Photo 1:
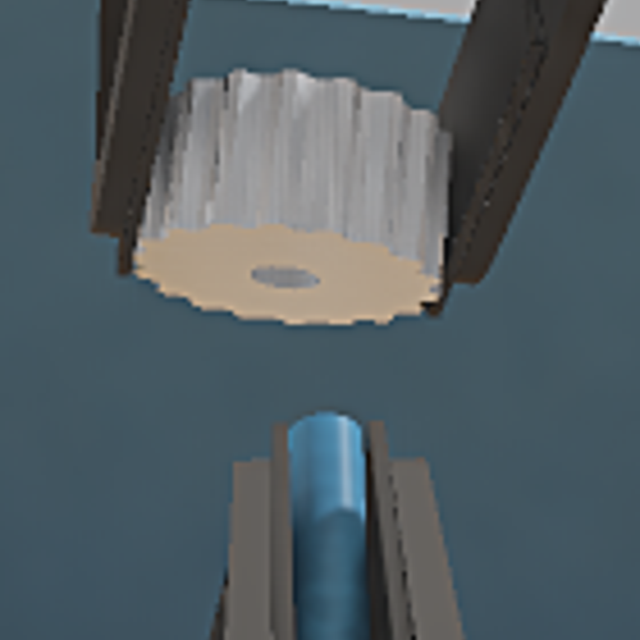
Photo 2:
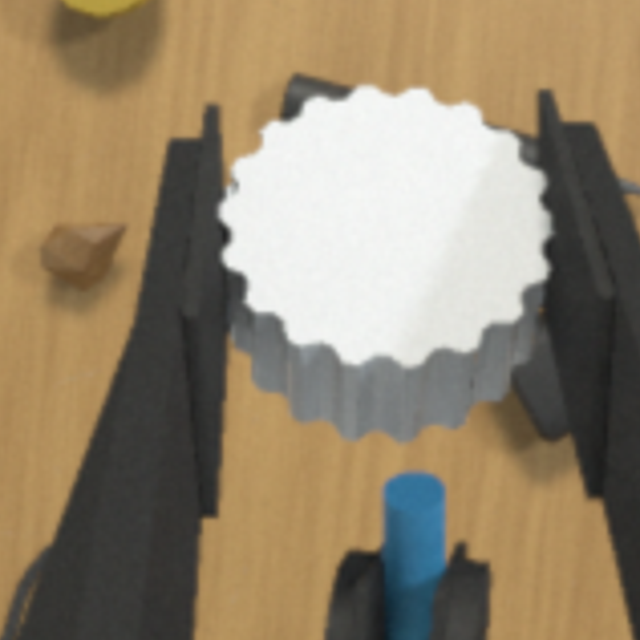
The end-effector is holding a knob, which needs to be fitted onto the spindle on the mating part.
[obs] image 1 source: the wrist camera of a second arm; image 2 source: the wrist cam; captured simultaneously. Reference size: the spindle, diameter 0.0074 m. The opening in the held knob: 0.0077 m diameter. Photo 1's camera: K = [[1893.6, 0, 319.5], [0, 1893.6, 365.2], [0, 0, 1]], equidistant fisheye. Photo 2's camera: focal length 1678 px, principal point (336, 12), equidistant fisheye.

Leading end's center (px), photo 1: (285, 277)
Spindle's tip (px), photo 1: (324, 437)
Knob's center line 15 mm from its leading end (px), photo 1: (299, 151)
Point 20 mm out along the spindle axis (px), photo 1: (319, 289)
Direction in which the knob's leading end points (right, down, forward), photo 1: [-0.10, 0.96, -0.27]
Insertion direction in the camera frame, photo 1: [0.03, 0.76, -0.65]
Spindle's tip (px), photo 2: (414, 491)
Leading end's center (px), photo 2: (383, 304)
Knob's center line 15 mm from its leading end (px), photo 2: (387, 229)
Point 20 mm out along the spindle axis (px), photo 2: (412, 352)
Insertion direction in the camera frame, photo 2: [0.03, 0.92, 0.40]
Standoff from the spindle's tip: 24.3 mm
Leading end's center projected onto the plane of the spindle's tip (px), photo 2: (387, 474)
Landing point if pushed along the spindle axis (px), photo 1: (288, 453)

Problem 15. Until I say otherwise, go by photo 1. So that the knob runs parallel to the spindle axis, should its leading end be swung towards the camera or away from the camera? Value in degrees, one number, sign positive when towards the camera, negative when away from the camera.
+25

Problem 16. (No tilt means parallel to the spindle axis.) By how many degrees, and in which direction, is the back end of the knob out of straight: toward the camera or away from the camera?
25°, toward the camera

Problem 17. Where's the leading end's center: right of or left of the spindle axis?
Left

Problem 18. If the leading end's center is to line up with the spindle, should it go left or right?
Right

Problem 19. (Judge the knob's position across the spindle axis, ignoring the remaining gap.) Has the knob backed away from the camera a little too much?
Yes

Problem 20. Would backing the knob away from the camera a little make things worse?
Yes

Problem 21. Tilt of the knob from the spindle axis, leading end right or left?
Left

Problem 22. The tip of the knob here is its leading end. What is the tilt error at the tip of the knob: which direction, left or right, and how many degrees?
Left, 7°
